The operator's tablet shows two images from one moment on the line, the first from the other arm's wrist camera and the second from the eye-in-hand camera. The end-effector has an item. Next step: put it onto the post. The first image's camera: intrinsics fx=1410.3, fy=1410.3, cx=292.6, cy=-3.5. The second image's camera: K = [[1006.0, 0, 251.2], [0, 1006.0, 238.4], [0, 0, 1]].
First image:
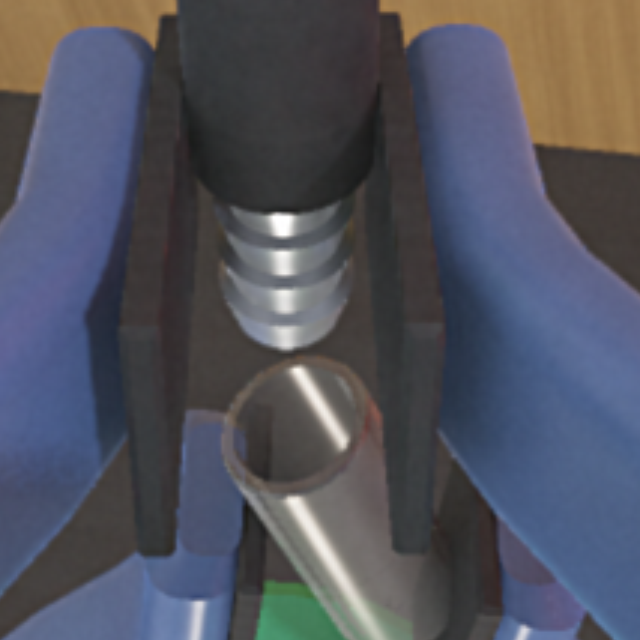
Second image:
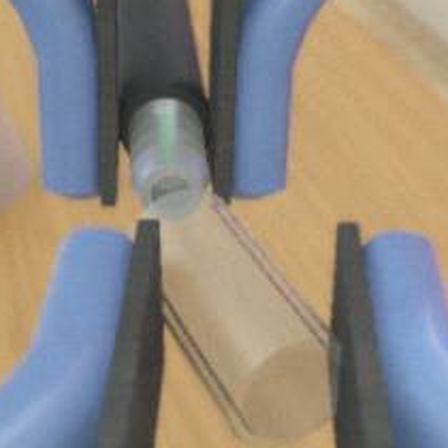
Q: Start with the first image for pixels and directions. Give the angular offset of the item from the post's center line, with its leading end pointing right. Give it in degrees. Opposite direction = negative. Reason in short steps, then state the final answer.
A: Leading end at [293, 423]
20 mm back along its center line: [372, 548]
If it were straight, that would be at [297, 559]
The difference has a component of 75.0 px right
At about 11.58 px/mm, that's 75.0 / 11.58 = 6.5 mm
Its rear end leans asin(6.5 / 20) = 19° that way, so its leading end points left
Final answer: -19

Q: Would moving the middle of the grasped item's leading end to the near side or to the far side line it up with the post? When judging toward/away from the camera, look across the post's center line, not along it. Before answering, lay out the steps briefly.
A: The first image: leading end at [293, 423], post at [287, 305]
The second image: leading end at [179, 237], post at [171, 193]
Let g be the gap along the axis, d the offset away from the first image's camera, and s the offset to the right in the first image
s ≈ 0.2 mm
In the first image it looks 8.9 mm out along the axis: 0.63 g - 0.78 d = 8.9
In the second image it looks 4.8 mm out along the axis: 0.51 g + 0.85 d + 0.1 s = 4.8
Solving: g = 12.1 mm, d = -1.6 mm
Final answer: far side

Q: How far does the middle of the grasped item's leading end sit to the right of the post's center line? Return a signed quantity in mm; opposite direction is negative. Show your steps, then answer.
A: Leading end at [293, 423], post at [287, 305]
Gap along the axis ≈ 12.1 mm
Pushed straight on, it lands at [290, 324]
Its miss has a component of 2.2 px right
Scale that way ≈ 13.75 px/mm
Offset = 2.2 / 13.75 = 0.2 mm
Final answer: 0.2

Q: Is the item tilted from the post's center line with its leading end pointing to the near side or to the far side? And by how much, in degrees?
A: 0 degrees
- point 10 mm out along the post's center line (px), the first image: [290, 388]
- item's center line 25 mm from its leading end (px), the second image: [285, 384]
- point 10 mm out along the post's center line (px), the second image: [176, 239]
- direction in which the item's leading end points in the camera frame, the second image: [-0.43, -0.52, 0.74]
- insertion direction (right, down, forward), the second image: [-0.12, -0.55, 0.83]
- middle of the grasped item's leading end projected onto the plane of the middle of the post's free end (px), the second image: [173, 181]
